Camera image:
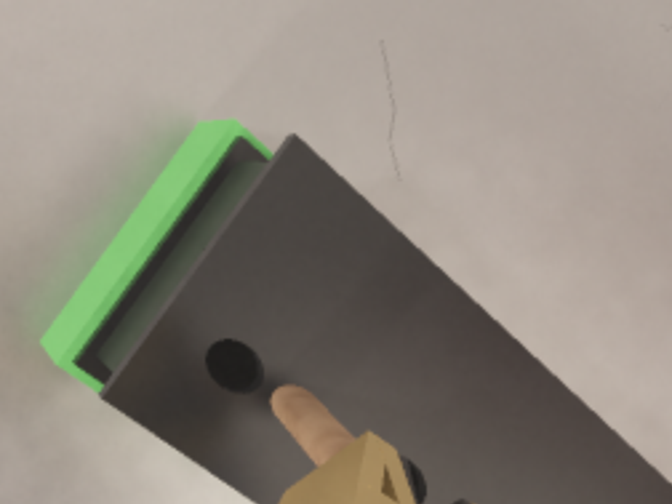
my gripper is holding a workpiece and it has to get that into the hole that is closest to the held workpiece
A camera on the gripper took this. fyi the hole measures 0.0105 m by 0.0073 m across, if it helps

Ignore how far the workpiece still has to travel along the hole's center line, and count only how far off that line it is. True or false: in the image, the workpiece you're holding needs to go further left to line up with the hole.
True
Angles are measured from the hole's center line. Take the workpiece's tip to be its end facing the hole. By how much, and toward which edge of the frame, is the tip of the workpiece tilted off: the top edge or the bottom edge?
6° toward the top edge
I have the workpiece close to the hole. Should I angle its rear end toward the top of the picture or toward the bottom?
Top
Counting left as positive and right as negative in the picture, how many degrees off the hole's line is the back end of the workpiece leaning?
5°
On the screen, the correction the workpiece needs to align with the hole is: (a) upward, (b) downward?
(a) upward
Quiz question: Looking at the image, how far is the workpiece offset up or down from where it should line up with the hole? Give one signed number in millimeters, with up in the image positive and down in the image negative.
-6.3 mm
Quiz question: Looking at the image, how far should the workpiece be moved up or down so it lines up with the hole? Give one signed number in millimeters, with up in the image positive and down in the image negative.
+6.3 mm
